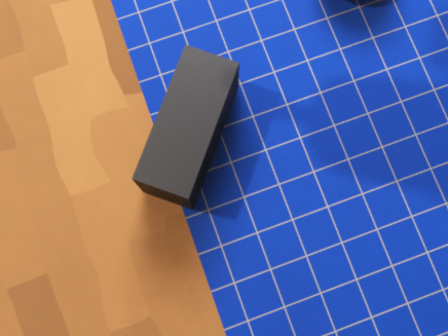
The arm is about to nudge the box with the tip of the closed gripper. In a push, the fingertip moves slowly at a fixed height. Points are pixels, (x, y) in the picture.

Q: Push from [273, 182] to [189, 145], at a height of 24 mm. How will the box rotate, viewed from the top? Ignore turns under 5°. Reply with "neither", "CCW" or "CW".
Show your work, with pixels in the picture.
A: In the picture, it goes mostly left.
The center of mass is at [189, 129].
The push's line passes below the center of mass.
Pushing left, below the center of mass, turns it clockwise.
Answer: CW
